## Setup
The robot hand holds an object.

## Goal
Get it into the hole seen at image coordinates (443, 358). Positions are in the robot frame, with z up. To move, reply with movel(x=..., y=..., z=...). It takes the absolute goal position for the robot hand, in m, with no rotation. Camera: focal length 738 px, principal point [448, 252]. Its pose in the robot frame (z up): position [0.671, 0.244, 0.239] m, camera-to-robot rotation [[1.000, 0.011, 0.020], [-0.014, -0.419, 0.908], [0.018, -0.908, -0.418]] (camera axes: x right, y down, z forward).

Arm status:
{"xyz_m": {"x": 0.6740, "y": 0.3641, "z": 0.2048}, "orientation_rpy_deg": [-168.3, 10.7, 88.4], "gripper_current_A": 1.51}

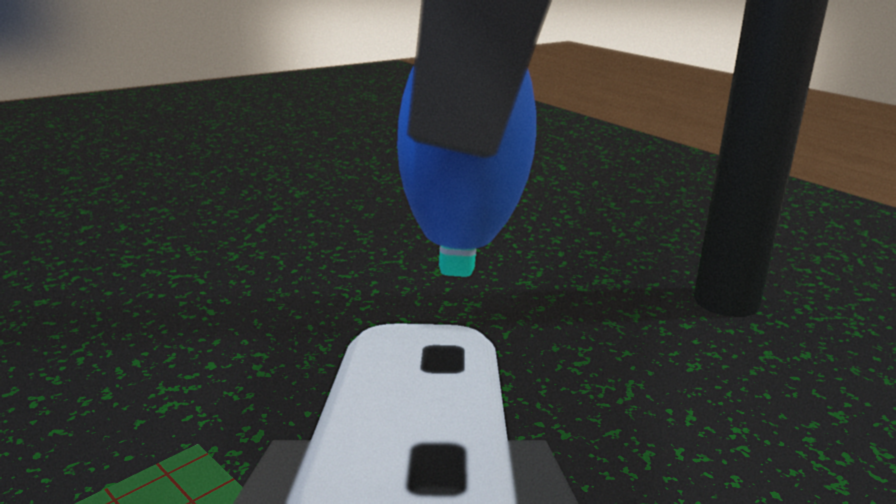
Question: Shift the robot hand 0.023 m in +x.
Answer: movel(x=0.6970, y=0.3641, z=0.2048)
